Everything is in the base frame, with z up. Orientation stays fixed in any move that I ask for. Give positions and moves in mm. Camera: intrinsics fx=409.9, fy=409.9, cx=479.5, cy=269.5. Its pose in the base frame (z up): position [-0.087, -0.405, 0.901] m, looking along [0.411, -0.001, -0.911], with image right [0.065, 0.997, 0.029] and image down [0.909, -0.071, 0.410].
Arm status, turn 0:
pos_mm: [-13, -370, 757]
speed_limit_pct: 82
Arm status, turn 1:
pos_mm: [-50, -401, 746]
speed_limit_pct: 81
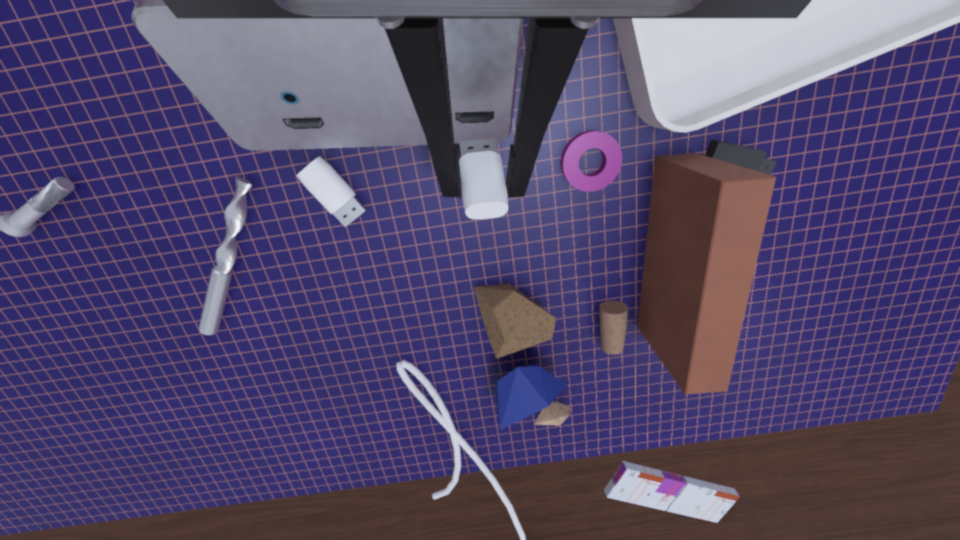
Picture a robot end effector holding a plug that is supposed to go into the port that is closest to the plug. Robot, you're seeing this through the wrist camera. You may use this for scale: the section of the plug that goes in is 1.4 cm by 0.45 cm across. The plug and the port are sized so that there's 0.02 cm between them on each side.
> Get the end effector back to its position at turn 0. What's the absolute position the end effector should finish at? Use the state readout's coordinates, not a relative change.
[-13, -370, 757]
